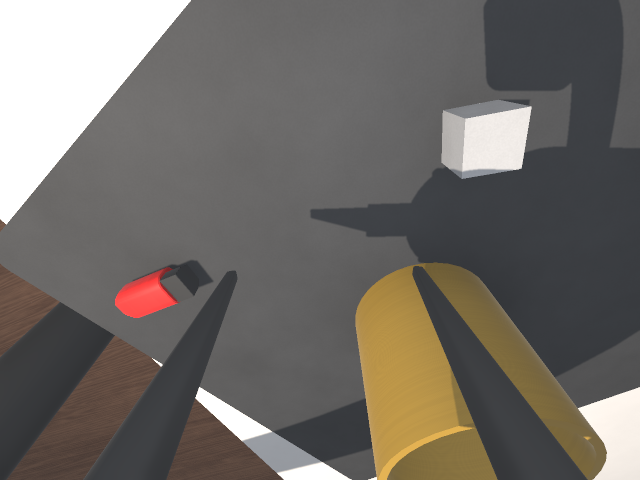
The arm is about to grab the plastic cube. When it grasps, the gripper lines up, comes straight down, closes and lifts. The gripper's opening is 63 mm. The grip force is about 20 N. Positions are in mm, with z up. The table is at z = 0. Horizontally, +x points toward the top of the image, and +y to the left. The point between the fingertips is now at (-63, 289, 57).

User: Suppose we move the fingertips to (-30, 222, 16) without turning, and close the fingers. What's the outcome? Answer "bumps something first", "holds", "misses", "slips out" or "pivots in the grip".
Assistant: holds

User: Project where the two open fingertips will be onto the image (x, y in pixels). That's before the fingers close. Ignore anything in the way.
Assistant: (407, 153) and (558, 149)
